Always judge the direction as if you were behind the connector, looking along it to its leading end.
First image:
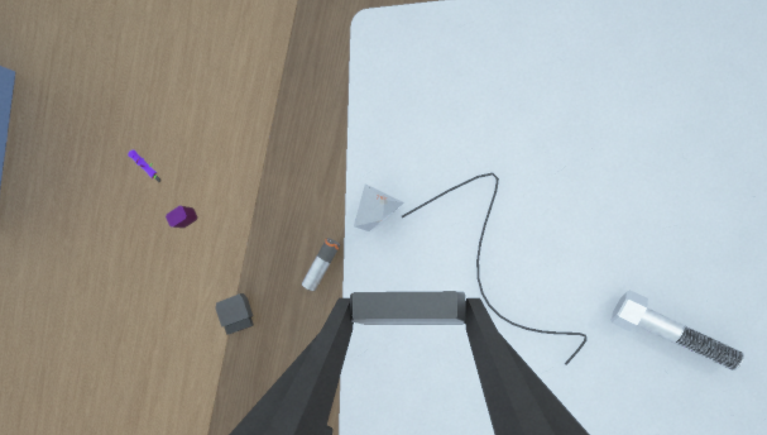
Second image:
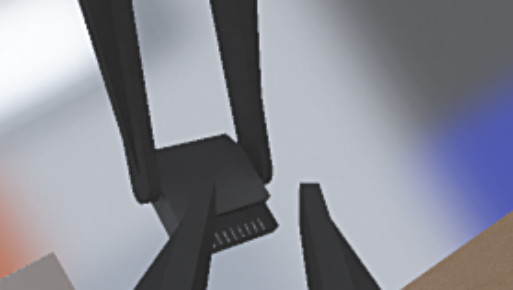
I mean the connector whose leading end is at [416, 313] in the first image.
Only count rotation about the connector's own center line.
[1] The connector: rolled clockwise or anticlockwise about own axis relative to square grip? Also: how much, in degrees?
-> Clockwise, 0.2 degrees
